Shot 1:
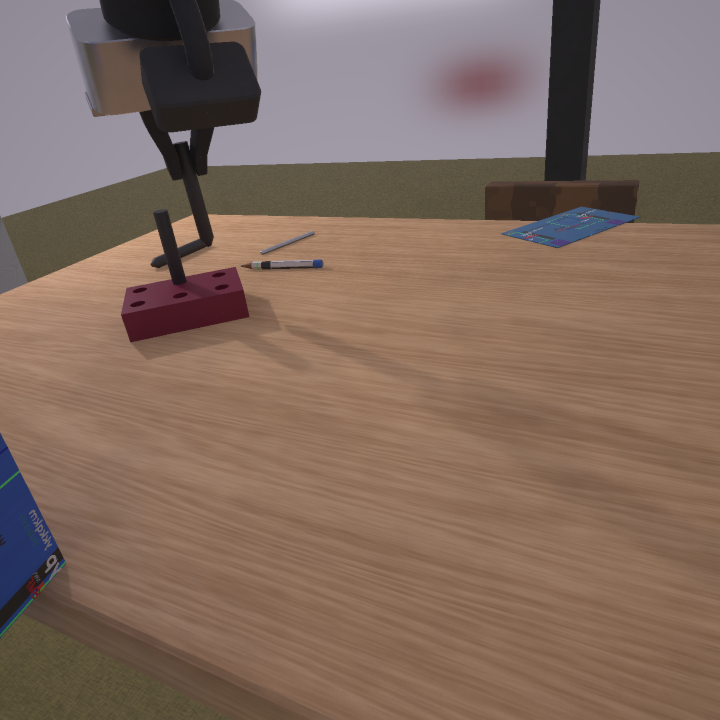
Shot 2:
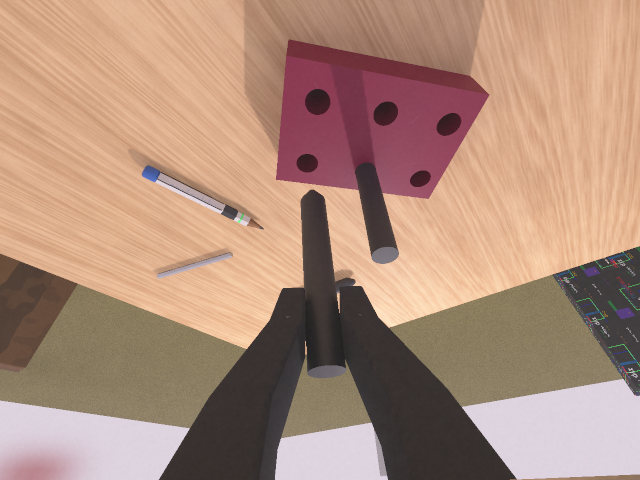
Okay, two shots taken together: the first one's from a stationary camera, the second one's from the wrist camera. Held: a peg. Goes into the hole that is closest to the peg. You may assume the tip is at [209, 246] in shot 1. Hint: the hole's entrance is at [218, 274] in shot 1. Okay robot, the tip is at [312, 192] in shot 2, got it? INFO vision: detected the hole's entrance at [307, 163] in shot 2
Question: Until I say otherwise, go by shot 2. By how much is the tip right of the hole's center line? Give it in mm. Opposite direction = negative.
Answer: 2
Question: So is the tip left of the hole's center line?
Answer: No
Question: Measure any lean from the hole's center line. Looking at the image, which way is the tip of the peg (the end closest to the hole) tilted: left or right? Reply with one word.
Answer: left
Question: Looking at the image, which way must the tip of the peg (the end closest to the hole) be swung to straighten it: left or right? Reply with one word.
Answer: right
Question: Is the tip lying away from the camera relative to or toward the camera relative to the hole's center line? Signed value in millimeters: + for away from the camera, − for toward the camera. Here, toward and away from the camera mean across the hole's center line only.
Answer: -1
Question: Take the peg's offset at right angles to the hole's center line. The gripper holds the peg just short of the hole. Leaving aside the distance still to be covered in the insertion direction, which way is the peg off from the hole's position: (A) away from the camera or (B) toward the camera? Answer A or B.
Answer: B
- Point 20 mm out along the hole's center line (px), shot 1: [213, 252]
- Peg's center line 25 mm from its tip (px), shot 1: [200, 216]
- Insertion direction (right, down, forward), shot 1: [0.11, 0.87, 0.48]
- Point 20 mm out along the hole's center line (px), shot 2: [307, 186]
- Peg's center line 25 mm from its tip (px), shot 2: [315, 230]
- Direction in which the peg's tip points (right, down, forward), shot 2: [-0.07, -0.75, 0.66]
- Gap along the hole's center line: 26 mm
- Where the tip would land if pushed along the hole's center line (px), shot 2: [311, 161]
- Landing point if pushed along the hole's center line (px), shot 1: [216, 275]
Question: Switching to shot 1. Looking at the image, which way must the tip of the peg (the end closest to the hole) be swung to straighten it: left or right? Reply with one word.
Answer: left
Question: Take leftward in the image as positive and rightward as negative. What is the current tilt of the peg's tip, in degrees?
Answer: -2.3°
